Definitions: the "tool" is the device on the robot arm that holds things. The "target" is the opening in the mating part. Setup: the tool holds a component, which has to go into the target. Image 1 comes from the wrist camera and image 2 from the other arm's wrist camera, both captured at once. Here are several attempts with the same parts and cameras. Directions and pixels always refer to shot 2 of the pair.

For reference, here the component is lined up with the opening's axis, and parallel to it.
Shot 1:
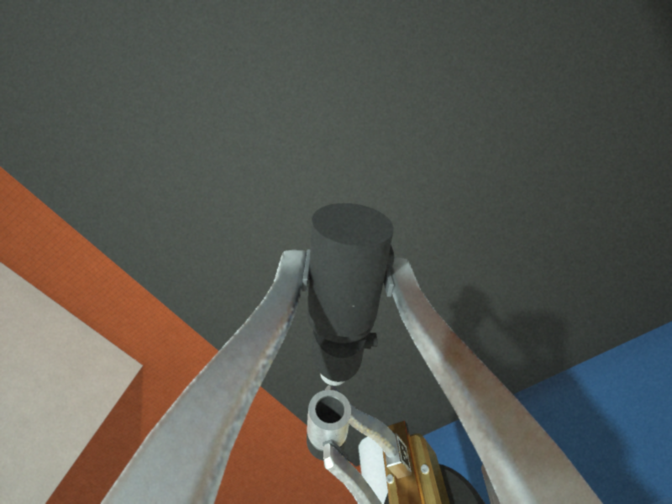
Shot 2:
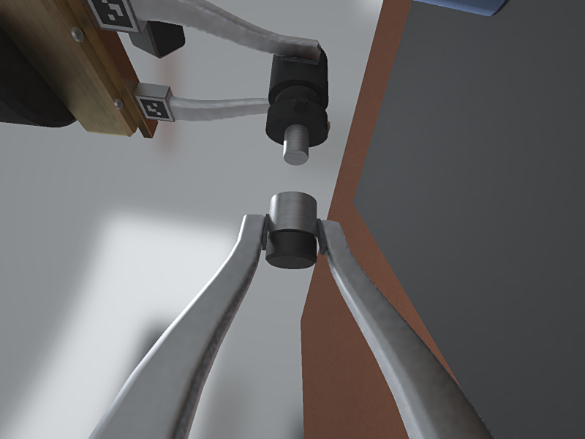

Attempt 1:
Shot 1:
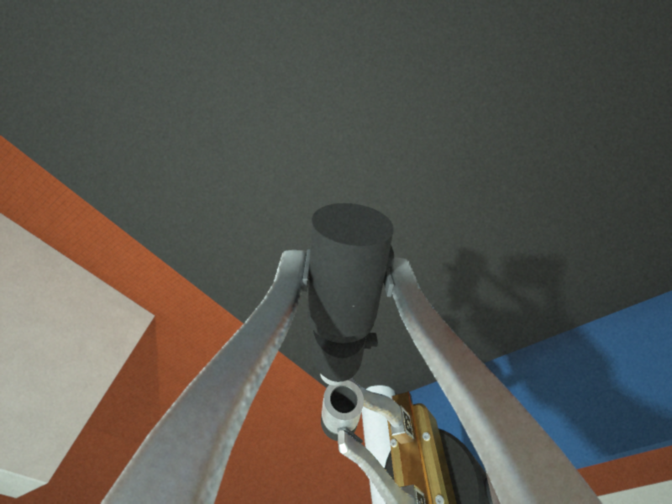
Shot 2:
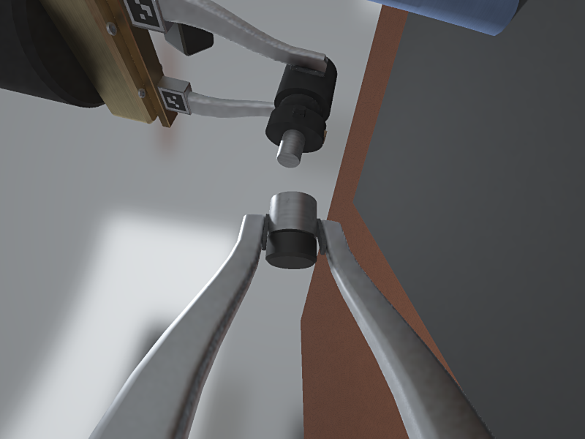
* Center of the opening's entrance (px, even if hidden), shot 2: (293, 203)

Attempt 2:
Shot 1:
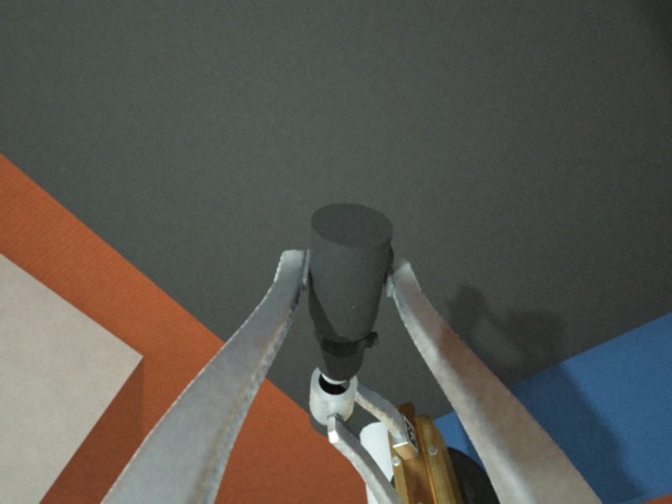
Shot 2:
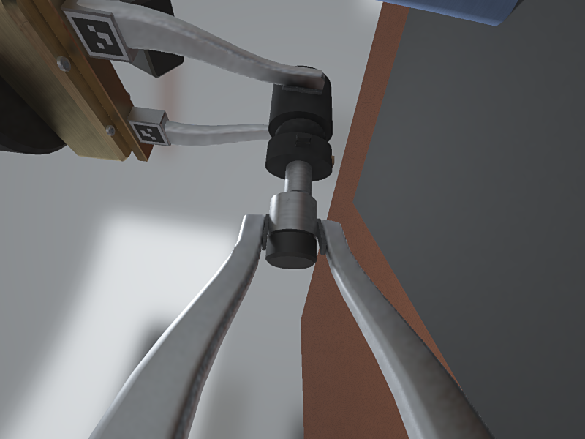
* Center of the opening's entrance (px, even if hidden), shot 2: (293, 203)

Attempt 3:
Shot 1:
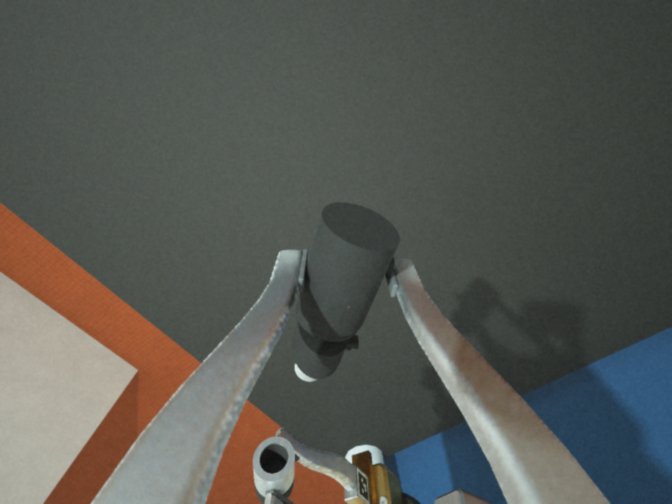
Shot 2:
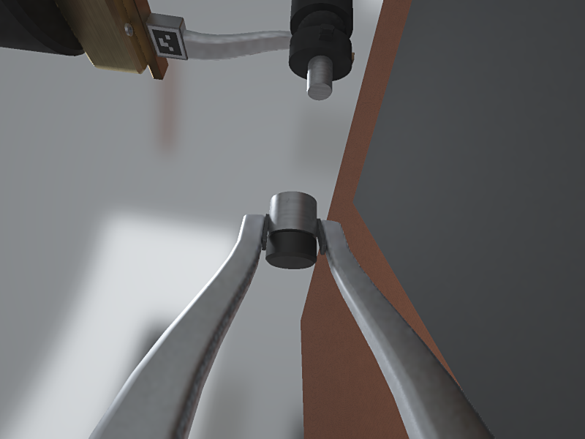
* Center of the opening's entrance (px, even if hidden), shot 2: (293, 203)

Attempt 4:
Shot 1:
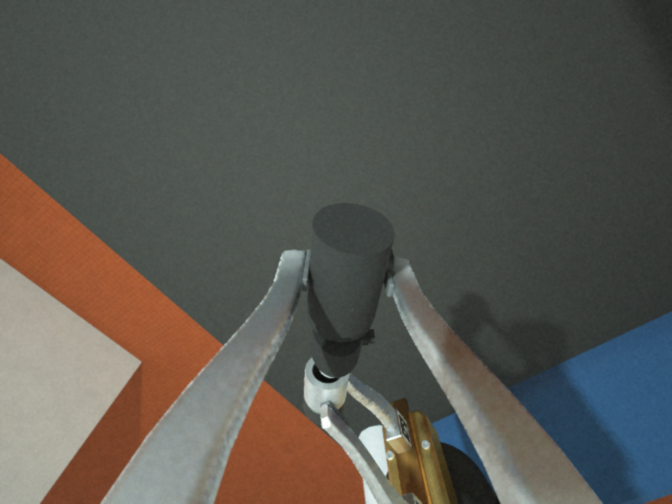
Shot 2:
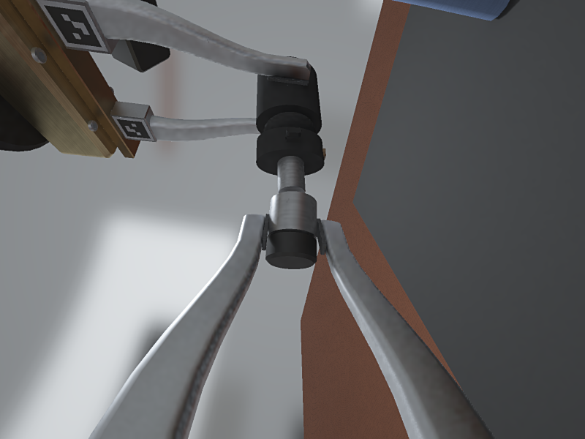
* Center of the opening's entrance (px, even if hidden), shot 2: (293, 203)

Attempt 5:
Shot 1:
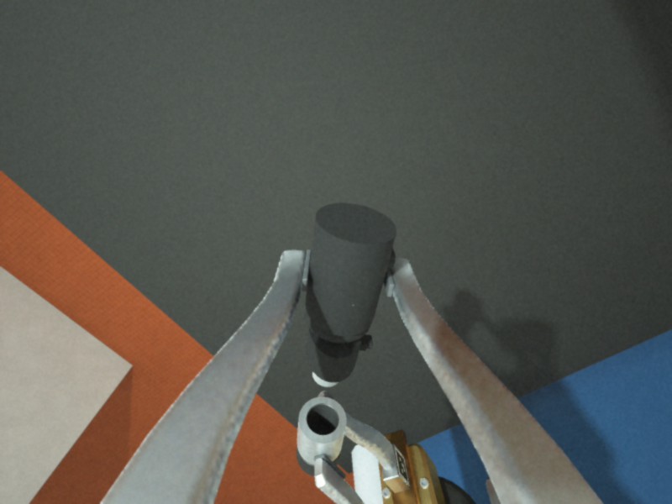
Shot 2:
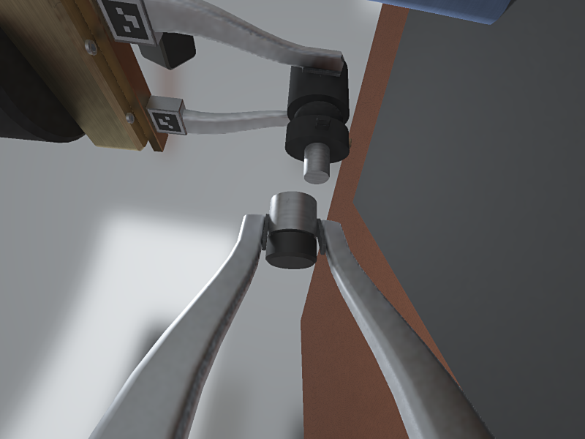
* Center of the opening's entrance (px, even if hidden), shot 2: (293, 203)
